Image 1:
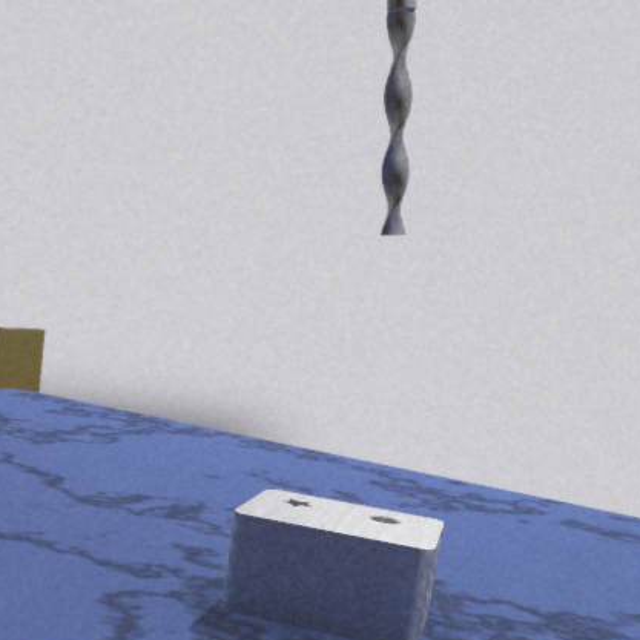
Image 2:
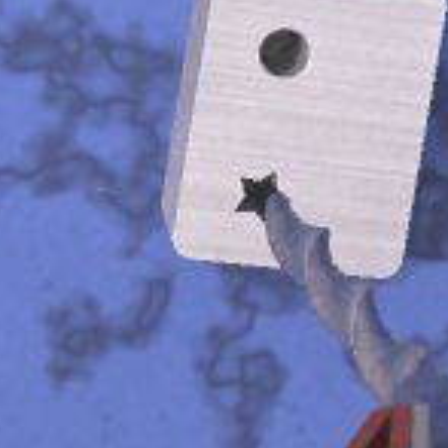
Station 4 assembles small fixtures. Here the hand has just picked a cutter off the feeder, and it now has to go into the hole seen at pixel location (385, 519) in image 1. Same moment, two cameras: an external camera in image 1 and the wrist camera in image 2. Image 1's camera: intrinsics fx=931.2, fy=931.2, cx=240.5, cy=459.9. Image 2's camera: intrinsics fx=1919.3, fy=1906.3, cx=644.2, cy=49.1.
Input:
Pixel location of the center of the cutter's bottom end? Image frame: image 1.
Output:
[393, 235]

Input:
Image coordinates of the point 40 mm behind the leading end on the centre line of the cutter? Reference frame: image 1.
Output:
[400, 37]

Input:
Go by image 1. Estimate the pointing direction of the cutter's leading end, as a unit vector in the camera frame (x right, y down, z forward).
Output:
[0.01, 0.96, 0.28]

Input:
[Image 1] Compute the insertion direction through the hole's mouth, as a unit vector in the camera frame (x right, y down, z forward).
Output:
[-0.13, 0.98, 0.17]

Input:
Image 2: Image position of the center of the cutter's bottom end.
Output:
[282, 217]

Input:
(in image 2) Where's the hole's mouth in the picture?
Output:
[285, 54]

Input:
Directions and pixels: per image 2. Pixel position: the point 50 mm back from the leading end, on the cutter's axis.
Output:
[442, 426]

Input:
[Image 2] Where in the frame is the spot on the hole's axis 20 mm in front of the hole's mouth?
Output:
[306, 78]

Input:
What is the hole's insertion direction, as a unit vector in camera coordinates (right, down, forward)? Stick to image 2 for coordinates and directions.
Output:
[-0.31, -0.15, 0.94]

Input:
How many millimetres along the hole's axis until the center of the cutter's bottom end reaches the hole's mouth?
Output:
61.8 mm

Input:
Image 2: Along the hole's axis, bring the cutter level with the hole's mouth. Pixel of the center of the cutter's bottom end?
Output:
[222, 111]

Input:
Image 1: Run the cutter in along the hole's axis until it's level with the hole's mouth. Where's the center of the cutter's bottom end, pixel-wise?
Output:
[350, 506]

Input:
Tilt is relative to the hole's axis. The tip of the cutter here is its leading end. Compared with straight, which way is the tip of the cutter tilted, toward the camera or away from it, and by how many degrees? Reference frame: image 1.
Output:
Away from the camera, 7.9°

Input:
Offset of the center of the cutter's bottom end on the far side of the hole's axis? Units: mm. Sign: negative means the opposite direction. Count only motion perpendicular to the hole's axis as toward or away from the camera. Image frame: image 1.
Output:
8.1

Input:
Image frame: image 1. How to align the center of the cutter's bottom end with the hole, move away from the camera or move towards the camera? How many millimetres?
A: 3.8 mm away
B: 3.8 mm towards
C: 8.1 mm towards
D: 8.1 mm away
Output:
C

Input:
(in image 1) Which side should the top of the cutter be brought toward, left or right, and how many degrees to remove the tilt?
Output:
Right, 6.7°

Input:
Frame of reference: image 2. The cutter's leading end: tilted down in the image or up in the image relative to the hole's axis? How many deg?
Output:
up, 7.3°

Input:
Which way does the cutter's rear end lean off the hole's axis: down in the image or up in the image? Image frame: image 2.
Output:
down

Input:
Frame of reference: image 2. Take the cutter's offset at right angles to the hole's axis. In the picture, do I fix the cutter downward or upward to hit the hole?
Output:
Fix it upward in the picture.

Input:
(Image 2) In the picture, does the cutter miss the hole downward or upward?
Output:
It misses downward in the picture.
